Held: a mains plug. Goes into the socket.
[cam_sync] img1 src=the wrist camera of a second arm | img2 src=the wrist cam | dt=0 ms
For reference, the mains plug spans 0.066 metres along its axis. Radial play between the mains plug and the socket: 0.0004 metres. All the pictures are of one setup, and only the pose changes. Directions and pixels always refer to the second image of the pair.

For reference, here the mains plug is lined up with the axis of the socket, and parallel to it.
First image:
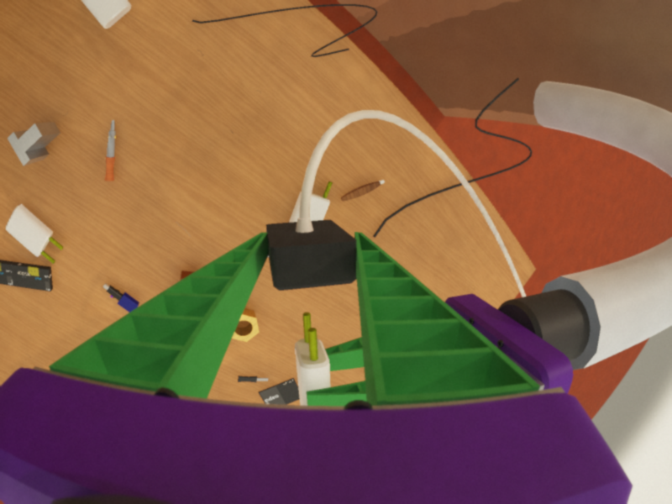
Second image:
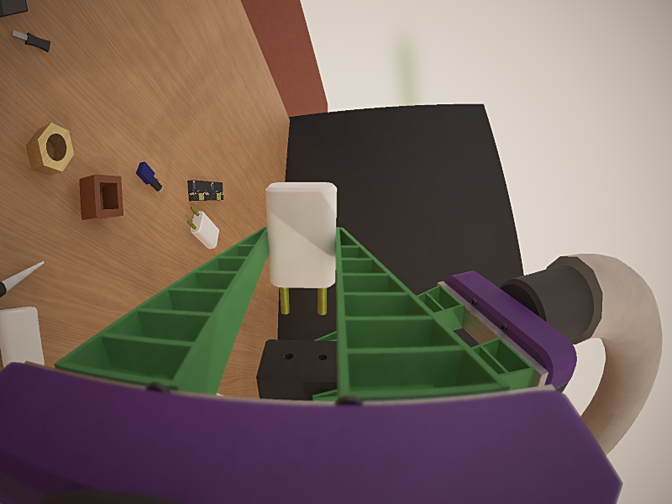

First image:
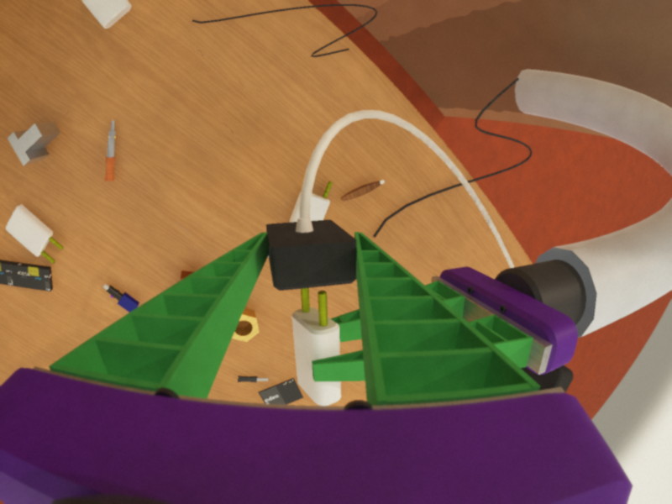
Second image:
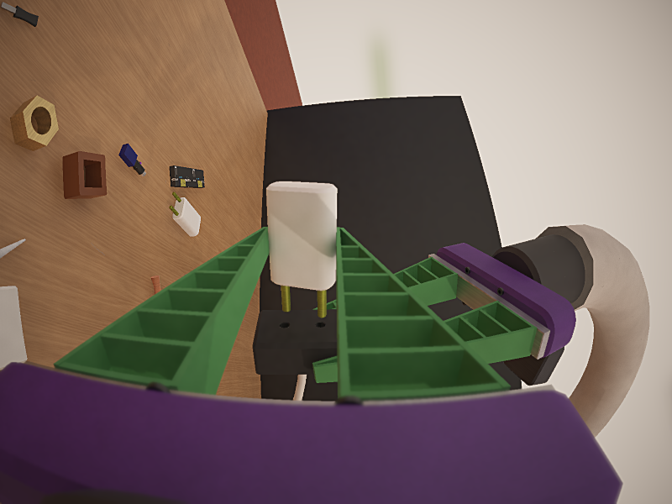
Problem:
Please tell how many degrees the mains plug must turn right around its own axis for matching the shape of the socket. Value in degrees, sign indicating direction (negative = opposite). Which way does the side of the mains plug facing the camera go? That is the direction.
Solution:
+19

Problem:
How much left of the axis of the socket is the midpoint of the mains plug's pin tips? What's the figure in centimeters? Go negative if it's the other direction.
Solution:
-0.1

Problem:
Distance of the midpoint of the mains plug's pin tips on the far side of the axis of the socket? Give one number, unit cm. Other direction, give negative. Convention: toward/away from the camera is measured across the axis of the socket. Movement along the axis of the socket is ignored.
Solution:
-0.3

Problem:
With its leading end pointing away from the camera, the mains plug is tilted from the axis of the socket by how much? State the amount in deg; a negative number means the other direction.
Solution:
0

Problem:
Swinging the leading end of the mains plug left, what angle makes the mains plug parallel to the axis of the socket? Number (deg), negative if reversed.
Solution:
0

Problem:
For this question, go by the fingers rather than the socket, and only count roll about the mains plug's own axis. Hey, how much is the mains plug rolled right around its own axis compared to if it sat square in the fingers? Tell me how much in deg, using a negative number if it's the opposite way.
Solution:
-15
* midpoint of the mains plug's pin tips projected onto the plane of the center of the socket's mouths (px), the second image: (304, 327)
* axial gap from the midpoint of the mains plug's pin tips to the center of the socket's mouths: 0.9 cm

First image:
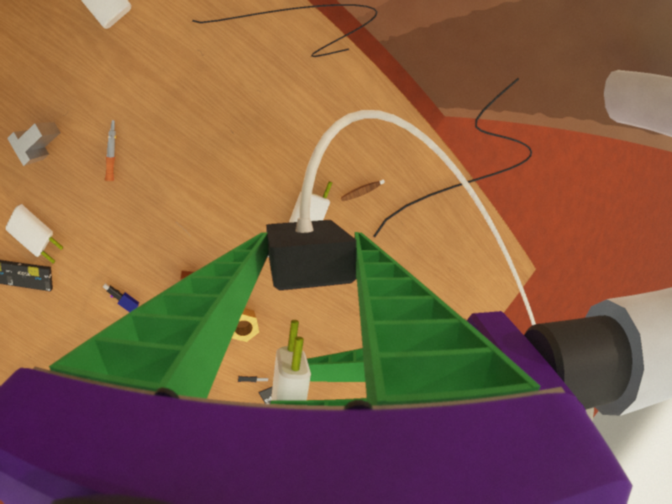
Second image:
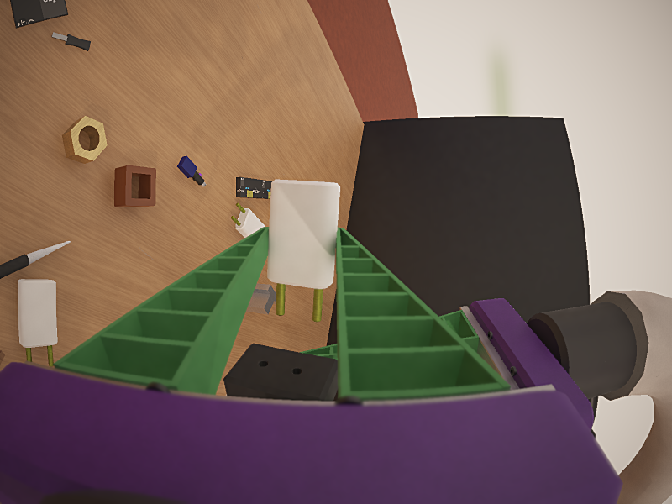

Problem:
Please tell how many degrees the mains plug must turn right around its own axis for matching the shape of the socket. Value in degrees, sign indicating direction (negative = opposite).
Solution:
-1

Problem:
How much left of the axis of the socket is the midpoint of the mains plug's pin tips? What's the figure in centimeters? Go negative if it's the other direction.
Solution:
-1.1

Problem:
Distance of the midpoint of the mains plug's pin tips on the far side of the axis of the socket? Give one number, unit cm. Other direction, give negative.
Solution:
+0.3

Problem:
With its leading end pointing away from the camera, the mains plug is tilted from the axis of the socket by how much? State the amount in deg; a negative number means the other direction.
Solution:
-10

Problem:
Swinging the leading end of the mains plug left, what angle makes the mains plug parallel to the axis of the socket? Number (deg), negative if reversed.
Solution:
-5

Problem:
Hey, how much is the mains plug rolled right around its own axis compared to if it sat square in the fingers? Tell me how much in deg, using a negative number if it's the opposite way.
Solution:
-14
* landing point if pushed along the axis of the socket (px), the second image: (299, 362)
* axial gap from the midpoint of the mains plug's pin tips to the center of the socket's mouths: 2.8 cm
